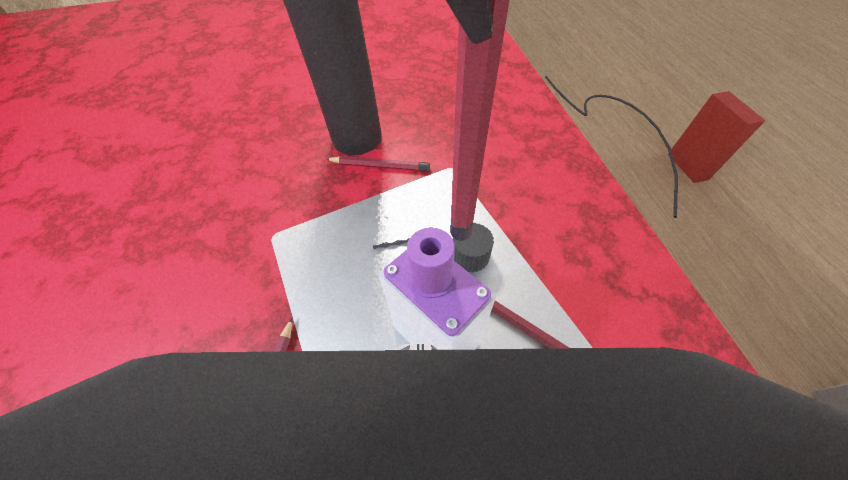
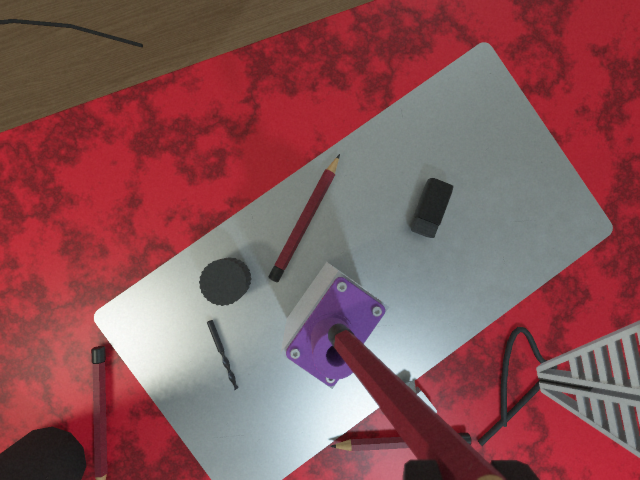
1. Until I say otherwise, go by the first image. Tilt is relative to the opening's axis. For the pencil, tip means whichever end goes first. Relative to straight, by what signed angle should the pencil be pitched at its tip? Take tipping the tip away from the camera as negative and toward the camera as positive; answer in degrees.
+7°
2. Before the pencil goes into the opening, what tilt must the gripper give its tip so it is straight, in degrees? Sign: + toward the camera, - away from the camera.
+7°
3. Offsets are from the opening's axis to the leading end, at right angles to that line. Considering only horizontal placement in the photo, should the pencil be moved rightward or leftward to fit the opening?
It should be moved leftward.
